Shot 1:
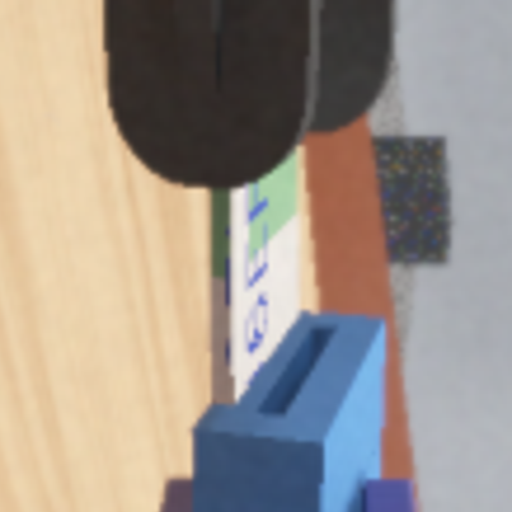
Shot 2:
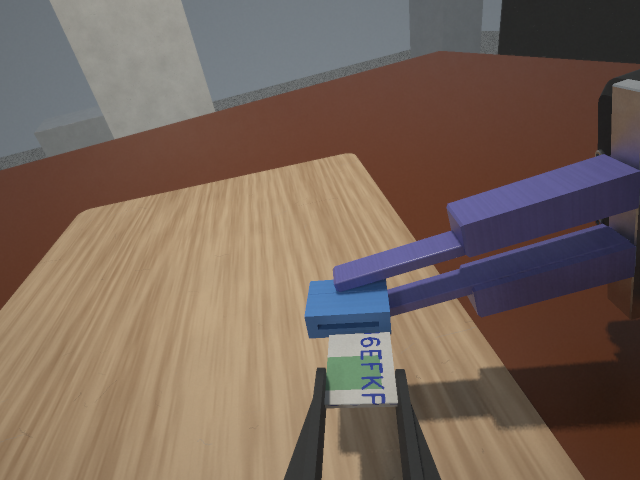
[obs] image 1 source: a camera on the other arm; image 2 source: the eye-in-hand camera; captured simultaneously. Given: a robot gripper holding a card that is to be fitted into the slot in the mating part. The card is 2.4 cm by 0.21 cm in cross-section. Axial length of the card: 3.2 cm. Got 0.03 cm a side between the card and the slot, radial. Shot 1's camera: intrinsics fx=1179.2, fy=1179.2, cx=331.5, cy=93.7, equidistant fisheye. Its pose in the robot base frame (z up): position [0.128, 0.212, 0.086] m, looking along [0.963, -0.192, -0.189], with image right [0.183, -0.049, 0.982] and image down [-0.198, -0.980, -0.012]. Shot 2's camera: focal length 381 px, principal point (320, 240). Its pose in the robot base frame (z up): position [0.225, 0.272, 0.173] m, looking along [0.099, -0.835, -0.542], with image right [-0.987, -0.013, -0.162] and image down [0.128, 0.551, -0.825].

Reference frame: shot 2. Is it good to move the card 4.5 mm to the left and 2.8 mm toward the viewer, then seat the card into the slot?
Yes. It's already straight, so go ahead.
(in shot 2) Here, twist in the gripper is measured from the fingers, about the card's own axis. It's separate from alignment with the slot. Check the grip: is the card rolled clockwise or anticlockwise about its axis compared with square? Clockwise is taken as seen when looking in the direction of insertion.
Anticlockwise
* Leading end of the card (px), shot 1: (258, 357)
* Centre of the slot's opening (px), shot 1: (300, 366)
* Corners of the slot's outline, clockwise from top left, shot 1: (313, 325), (337, 327), (284, 416), (255, 413)
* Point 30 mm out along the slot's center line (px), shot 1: (304, 68)
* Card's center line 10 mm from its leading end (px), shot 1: (258, 259)
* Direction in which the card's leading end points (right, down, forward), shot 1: [-0.02, 0.99, 0.15]
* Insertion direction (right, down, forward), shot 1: [-0.02, 0.99, 0.15]
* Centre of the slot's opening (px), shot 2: (348, 325)
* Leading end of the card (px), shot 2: (359, 335)
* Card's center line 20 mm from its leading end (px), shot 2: (360, 375)
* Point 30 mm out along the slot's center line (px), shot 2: (346, 388)
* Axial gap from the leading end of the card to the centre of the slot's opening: 2.3 mm
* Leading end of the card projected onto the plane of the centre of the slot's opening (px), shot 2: (359, 331)
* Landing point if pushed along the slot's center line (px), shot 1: (258, 379)
